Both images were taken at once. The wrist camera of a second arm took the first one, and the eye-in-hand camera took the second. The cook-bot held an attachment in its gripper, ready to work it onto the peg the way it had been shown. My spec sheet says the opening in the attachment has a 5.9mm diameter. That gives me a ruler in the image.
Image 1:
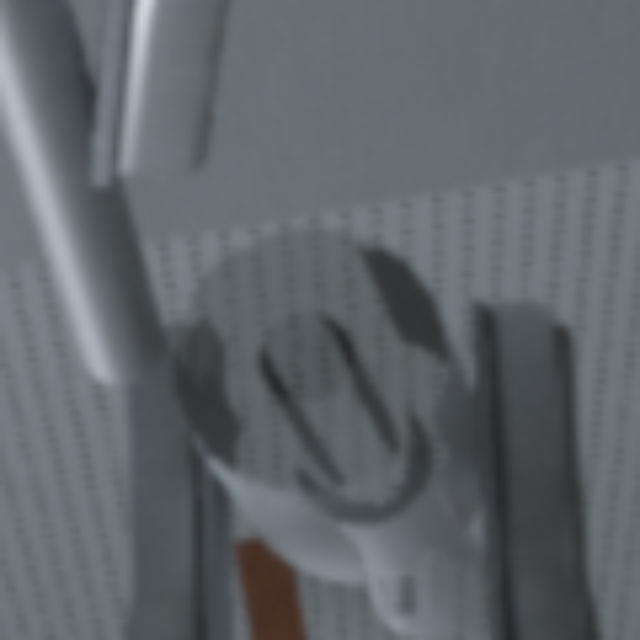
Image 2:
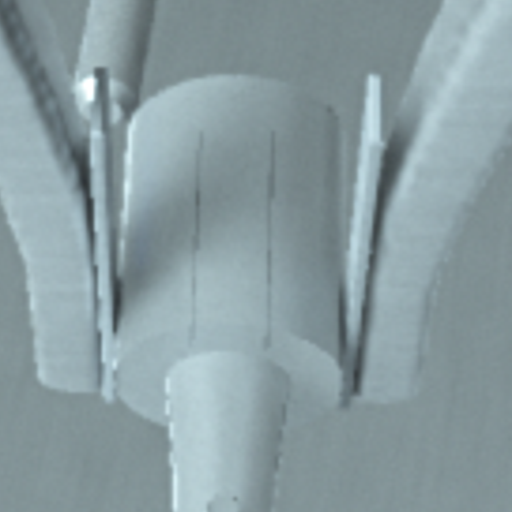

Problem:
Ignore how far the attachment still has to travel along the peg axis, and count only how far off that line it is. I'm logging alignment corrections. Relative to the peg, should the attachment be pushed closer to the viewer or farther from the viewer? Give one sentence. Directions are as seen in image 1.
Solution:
It should be pushed farther from the viewer.
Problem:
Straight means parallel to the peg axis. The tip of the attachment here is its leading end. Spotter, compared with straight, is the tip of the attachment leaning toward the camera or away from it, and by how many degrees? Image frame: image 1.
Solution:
Toward the camera, 7°
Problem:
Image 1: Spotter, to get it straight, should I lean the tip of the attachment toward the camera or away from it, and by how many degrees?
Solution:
Away from the camera, 7°
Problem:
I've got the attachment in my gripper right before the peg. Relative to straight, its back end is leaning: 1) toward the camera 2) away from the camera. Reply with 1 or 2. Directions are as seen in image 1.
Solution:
2
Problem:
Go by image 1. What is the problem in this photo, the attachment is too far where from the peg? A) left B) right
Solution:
B
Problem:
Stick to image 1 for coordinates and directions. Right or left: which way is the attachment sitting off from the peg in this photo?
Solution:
right
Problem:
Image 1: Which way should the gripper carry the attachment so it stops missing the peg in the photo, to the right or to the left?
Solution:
It should carry it to the left.
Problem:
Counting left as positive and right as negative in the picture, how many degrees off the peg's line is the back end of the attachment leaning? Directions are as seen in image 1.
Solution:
-6°
